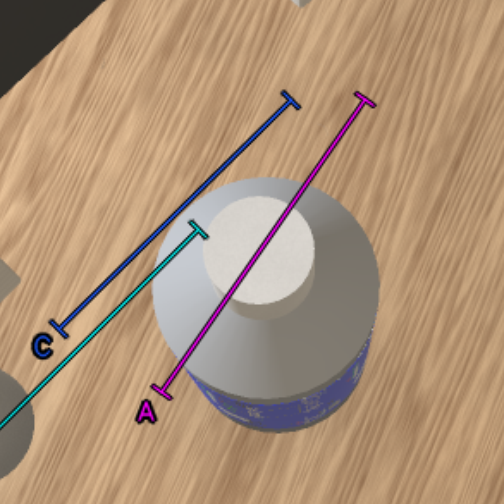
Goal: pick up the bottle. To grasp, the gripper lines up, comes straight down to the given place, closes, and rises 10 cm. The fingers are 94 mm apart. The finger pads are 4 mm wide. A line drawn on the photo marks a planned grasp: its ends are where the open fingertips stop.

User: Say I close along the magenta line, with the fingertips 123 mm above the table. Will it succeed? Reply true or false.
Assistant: true
